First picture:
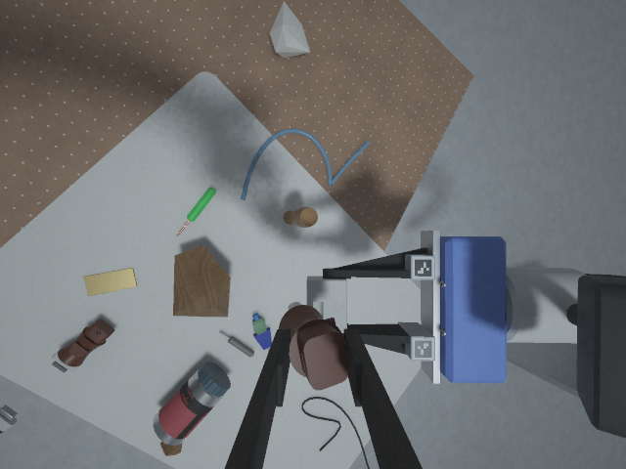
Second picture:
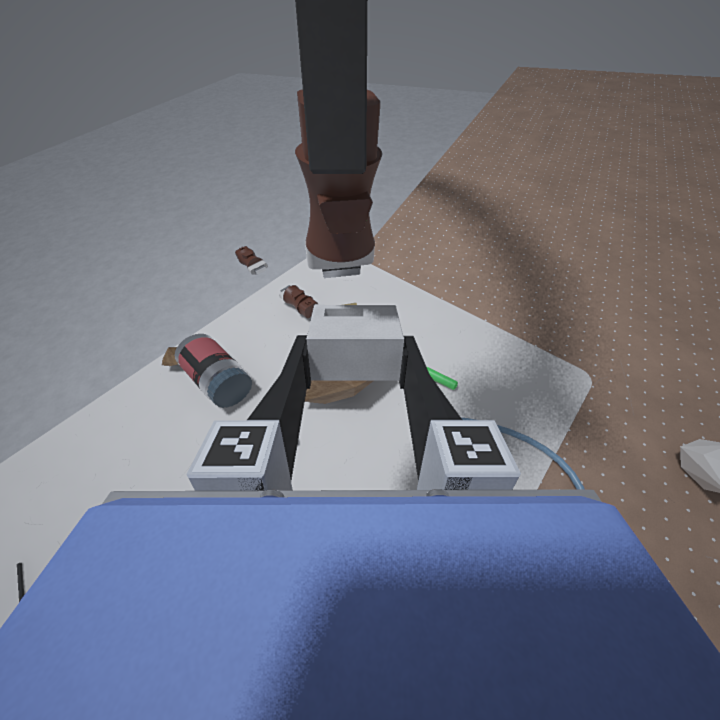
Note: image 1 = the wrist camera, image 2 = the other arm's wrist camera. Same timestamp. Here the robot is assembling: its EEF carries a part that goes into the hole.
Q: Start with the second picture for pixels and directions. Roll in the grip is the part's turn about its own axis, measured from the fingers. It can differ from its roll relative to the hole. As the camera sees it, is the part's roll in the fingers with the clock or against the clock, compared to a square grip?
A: against the clock
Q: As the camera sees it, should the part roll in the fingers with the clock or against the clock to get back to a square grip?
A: with the clock
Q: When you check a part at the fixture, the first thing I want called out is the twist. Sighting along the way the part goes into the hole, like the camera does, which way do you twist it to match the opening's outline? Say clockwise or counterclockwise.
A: clockwise
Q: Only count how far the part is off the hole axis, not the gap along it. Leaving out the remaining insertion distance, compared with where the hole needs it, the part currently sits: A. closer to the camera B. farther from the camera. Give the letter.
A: B
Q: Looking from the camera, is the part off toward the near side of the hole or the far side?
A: Far side
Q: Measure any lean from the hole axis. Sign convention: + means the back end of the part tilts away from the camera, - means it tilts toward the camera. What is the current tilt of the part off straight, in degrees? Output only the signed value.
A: -16
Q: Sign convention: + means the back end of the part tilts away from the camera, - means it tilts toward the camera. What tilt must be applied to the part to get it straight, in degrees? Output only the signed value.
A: +16
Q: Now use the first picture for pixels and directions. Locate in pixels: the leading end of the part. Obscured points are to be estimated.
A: (296, 321)
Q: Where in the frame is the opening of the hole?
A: (318, 313)
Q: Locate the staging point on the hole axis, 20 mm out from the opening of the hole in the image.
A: (318, 322)
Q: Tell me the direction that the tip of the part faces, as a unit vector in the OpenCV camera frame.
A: [-0.28, 0.03, 0.96]
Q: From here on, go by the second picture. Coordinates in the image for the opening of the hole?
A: (343, 312)
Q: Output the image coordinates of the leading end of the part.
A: (340, 272)
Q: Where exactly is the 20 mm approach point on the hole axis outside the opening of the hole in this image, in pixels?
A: (342, 268)
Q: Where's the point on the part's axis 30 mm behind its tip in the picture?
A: (339, 205)
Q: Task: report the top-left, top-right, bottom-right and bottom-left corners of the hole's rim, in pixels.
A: (325, 308), (363, 308), (363, 316), (323, 316)
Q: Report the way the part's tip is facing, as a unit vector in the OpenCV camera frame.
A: [-0.04, 0.61, 0.79]
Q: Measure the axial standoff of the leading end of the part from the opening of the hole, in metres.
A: 0.0129 m
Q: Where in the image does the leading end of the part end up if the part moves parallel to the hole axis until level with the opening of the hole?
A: (341, 298)
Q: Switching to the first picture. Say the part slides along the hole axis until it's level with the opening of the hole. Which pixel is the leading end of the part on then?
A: (297, 316)
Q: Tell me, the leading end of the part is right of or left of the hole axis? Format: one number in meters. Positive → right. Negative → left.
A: -0.0146
